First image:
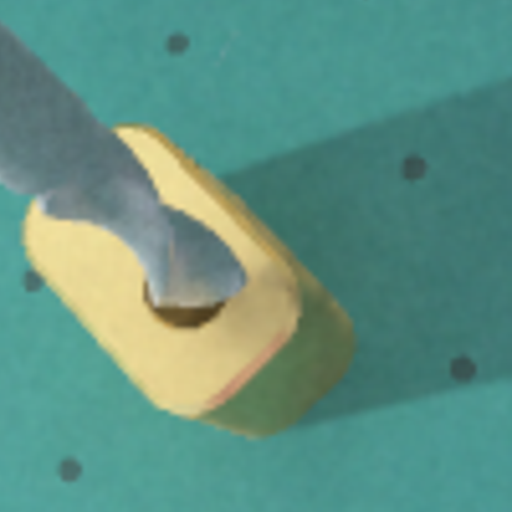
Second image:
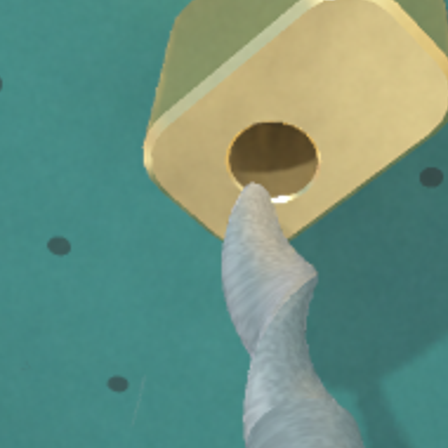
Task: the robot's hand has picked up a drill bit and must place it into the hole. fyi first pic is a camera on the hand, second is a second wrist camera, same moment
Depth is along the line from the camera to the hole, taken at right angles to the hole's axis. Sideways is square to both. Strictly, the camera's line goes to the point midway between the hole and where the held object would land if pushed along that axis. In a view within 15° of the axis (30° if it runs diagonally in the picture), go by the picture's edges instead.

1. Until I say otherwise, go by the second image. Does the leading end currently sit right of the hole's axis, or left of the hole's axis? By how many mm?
1.5 mm left
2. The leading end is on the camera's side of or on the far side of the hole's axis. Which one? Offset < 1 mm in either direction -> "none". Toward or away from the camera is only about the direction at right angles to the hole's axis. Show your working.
The second image: leading end at [258, 220], hole at [273, 162]
The first image: leading end at [206, 286], hole at [187, 284]
Let g be the gap along the axis, d the offset away from the second image's camera, and s the offset to the right in the second image
s ≈ -1.5 mm
In the second image it looks 8.6 mm out along the axis: 0.53 g + 0.85 d + 0.01 s = 8.6
In the first image it looks -2.4 mm out along the axis: 0.38 g - 0.83 d + 0.41 s = -2.4
Solving: g = 7.4 mm, d = 5.5 mm
Final answer: far side
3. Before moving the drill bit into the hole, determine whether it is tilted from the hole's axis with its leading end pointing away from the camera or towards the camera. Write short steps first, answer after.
If it were straight, the drill bit would be seen about 35° from end-on
It's seen about 31° from end-on
Its tail end leans 35 - 31 = 4° towards the camera, so its leading end points away from the camera
Final answer: away
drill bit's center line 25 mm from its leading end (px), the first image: [132, 220]
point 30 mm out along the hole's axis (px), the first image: [110, 240]
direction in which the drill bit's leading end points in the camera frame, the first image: [0.34, 0.14, 0.93]
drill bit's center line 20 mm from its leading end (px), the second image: [274, 298]
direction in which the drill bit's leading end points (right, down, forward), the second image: [-0.15, -0.51, 0.85]
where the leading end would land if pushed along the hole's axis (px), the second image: [260, 192]
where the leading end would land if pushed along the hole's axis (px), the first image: [221, 296]
